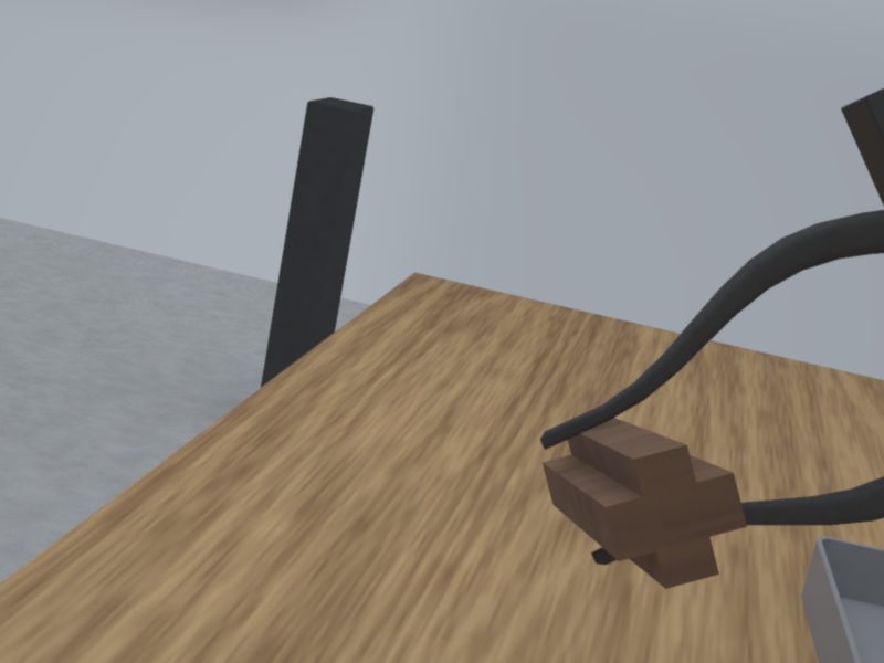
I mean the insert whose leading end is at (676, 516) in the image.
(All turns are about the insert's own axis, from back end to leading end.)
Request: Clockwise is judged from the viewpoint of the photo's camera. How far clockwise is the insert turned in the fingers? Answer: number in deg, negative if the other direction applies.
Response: 10
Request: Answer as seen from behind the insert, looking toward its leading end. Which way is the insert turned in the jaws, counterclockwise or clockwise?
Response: counterclockwise
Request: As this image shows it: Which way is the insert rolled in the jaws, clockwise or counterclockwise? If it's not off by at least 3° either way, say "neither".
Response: clockwise
